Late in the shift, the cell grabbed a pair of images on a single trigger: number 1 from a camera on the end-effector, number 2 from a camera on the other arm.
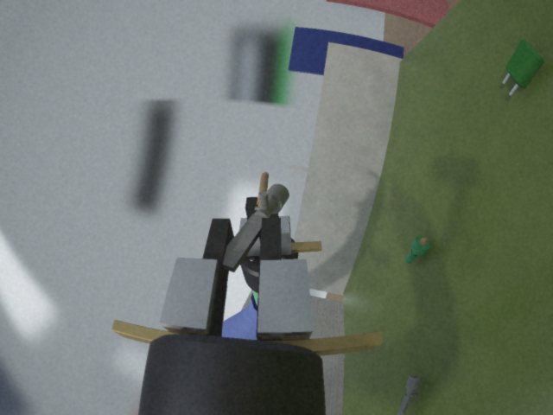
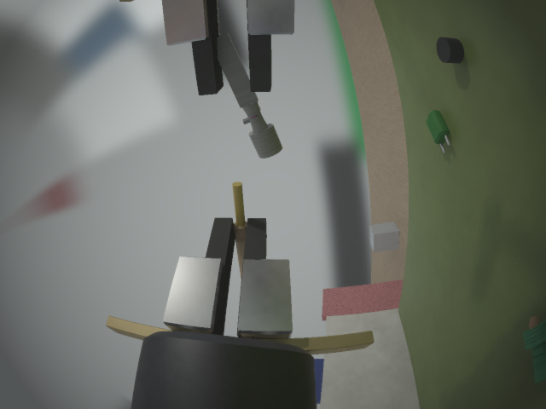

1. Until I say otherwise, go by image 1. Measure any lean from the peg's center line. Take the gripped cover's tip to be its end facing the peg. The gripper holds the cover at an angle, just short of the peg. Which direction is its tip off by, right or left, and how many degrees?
Right, 21 degrees

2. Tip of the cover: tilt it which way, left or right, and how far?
21° to the left

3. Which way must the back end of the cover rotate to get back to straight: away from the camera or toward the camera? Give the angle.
Toward the camera, 6°

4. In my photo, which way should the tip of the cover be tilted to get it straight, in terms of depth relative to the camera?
Away from the camera

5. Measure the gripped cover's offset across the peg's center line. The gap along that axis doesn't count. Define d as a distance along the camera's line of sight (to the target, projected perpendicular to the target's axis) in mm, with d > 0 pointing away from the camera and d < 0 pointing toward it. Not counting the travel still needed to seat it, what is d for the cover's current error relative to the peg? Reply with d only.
-28.8

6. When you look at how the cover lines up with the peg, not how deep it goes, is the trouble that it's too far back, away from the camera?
No

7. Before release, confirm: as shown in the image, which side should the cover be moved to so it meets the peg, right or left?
Left
